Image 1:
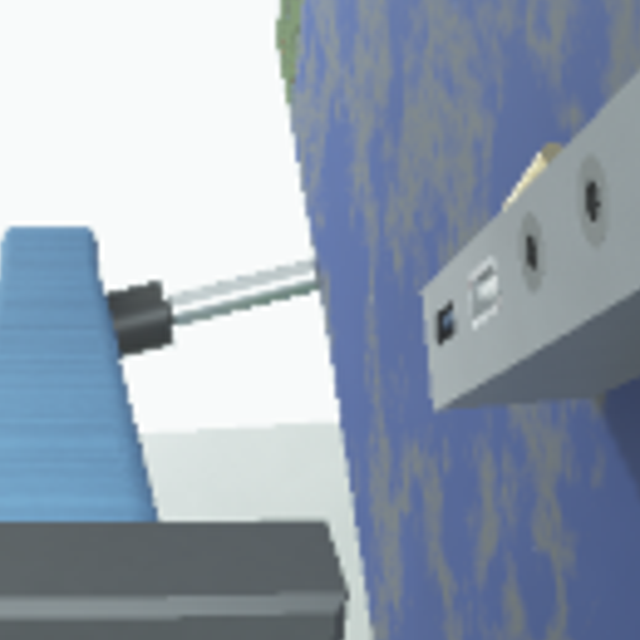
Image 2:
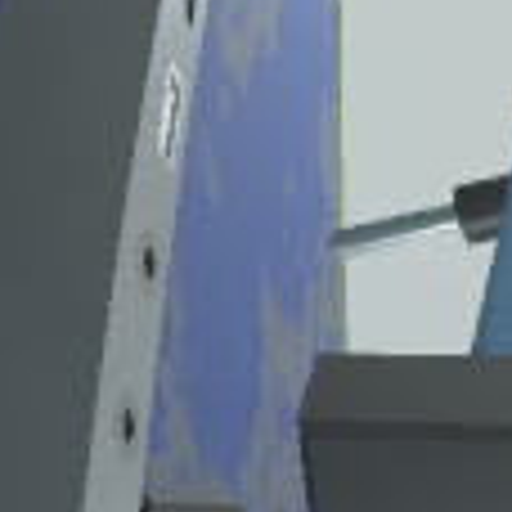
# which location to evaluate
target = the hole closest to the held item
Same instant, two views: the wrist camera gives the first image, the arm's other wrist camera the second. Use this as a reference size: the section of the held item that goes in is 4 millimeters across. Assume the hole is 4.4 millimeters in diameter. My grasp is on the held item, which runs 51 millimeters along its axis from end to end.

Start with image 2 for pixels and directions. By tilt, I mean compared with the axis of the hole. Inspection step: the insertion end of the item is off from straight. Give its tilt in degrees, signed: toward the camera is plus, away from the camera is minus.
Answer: -5°

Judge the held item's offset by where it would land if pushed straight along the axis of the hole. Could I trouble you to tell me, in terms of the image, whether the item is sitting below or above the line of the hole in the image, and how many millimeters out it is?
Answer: Above, 1.4 mm

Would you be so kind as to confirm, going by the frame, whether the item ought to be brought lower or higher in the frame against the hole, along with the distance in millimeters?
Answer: Lower, 1.4 mm

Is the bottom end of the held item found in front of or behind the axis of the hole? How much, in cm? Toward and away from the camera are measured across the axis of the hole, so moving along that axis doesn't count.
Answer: 0.02 cm behind

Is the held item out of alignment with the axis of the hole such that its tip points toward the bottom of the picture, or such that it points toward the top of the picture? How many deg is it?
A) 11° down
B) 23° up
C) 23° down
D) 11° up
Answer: A

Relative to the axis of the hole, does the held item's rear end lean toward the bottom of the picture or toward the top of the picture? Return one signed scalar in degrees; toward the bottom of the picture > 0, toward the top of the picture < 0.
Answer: -11

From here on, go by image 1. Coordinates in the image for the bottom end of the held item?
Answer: (319, 273)

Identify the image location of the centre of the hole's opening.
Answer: (531, 252)

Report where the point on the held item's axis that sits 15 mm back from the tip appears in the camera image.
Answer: (193, 305)

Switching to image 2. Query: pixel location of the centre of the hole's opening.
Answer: (149, 262)

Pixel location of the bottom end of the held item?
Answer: (332, 246)

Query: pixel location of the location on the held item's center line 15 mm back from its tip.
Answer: (441, 221)

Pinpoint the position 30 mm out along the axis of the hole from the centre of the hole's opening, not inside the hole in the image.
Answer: (367, 256)

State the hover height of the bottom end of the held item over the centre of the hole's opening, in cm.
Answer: 2.53

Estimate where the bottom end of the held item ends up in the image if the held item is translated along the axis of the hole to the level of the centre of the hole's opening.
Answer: (149, 251)

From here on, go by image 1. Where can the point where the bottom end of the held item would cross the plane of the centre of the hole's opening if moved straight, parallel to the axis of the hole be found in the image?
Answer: (529, 259)
